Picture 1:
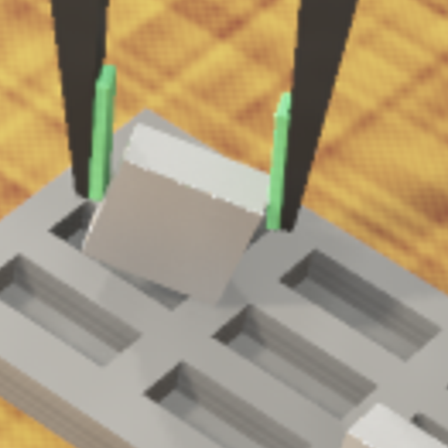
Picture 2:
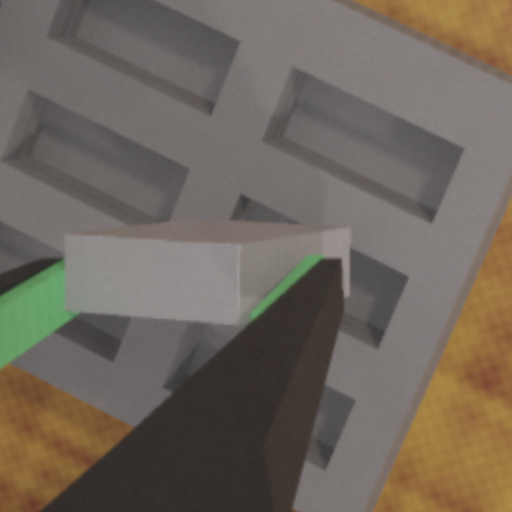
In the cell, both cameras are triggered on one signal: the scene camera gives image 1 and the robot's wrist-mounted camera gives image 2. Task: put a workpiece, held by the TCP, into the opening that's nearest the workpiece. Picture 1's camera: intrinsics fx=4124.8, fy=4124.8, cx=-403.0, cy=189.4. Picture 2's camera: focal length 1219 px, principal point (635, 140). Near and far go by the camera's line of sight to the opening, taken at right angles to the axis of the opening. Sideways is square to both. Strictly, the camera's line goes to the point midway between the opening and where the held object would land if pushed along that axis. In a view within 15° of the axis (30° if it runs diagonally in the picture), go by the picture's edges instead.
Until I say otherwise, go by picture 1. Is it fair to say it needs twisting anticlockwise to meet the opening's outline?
No

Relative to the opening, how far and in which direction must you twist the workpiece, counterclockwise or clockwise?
Twist it 24° clockwise.

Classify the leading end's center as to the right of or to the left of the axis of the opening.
Right

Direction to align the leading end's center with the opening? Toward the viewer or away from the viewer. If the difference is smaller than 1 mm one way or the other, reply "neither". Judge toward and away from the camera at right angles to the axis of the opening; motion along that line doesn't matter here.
Away

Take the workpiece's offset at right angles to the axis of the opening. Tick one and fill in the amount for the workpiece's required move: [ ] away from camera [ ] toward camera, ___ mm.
Away from camera, 2.3 mm

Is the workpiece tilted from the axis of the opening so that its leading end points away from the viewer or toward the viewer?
Away

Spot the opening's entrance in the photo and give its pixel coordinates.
(129, 254)

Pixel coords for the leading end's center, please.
(153, 261)

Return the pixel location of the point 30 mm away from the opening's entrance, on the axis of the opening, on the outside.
(165, 107)

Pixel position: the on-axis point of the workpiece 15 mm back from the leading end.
(184, 198)

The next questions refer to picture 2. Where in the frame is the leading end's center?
(271, 256)

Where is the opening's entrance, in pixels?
(309, 271)

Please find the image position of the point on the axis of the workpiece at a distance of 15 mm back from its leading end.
(192, 270)

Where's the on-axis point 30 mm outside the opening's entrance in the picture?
(184, 333)

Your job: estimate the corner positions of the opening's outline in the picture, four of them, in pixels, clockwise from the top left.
(240, 193), (409, 276), (377, 349), (210, 266)

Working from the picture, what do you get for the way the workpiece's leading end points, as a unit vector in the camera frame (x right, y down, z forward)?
[0.29, -0.01, 0.96]

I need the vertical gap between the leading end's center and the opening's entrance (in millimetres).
2.0

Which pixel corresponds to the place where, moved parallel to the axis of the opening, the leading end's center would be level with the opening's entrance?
(278, 253)

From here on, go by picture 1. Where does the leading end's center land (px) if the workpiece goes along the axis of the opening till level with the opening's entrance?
(151, 270)
